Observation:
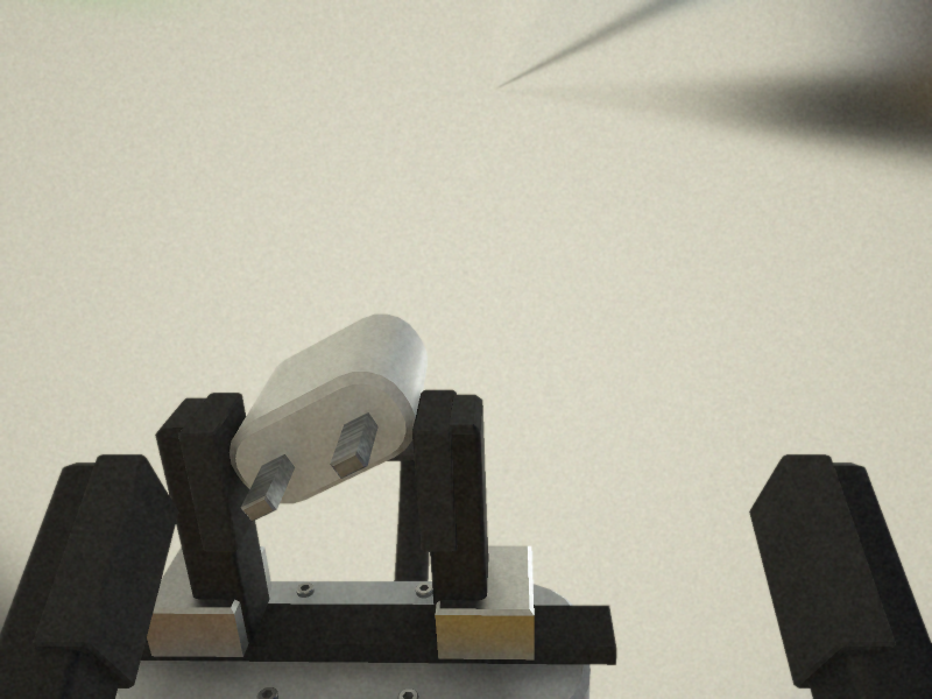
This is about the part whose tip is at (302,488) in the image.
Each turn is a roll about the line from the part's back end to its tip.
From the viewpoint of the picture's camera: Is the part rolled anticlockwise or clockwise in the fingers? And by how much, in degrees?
27° anticlockwise

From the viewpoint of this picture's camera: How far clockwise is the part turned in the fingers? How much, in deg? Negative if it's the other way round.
-27

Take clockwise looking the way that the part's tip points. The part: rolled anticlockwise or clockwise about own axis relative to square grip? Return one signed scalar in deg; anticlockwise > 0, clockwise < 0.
-27

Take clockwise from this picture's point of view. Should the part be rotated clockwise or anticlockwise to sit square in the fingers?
clockwise
